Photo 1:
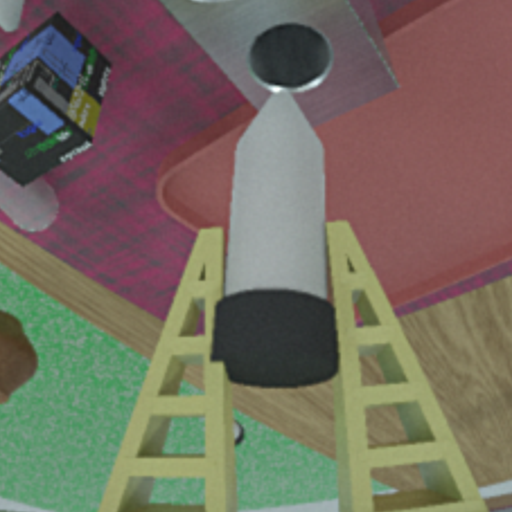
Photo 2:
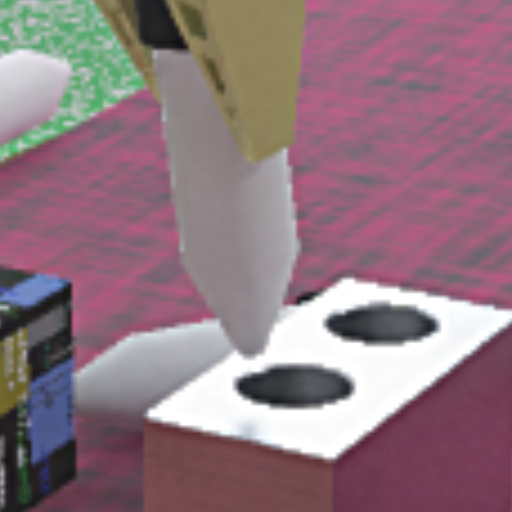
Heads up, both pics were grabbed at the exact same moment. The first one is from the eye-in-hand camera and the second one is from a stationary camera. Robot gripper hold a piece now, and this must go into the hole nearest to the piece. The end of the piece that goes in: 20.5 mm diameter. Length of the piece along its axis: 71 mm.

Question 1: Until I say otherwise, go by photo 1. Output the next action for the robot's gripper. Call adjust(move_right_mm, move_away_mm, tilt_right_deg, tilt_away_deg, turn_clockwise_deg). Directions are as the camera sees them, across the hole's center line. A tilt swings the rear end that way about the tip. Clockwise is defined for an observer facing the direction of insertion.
adjust(3.3, -6.8, 5, -5, 0)

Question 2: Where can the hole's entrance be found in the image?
(290, 59)

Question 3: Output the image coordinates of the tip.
(281, 97)

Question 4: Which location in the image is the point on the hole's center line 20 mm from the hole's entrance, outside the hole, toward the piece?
(296, 109)

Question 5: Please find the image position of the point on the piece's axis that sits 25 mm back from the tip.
(279, 175)

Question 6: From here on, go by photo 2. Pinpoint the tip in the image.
(253, 353)

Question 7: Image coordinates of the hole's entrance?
(294, 385)

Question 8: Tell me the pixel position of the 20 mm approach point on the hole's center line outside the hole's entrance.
(295, 280)

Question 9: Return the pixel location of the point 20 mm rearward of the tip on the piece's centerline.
(239, 247)

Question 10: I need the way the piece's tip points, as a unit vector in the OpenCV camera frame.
[0.13, 0.91, 0.40]

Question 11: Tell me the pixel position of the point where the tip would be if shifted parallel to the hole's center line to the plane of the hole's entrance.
(253, 388)

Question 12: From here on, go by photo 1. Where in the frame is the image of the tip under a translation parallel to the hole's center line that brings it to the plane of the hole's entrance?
(279, 81)

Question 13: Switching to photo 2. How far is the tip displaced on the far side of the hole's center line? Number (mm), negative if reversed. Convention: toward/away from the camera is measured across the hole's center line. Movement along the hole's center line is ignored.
-1.3
